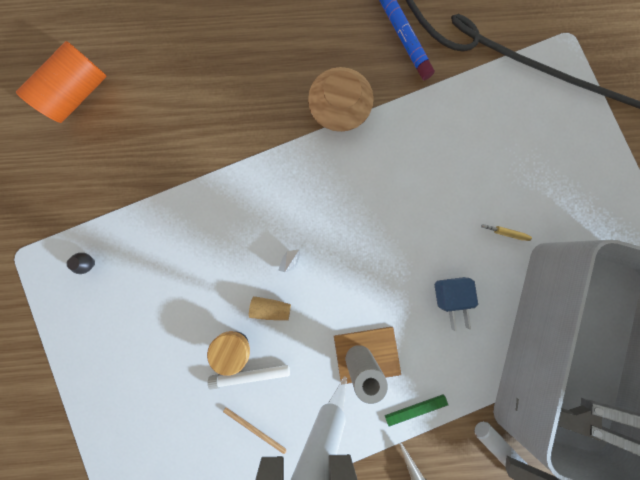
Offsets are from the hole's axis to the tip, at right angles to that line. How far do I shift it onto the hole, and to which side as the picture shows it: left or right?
15.2 mm to the right
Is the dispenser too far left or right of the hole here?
left
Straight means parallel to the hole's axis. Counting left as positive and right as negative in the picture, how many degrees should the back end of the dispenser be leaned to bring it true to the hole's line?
-19°
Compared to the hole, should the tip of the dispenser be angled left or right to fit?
Left.
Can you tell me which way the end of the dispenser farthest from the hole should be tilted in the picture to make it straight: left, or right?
Right
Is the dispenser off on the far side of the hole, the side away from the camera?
No
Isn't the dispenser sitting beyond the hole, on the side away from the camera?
No
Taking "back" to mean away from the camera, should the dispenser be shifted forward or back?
back
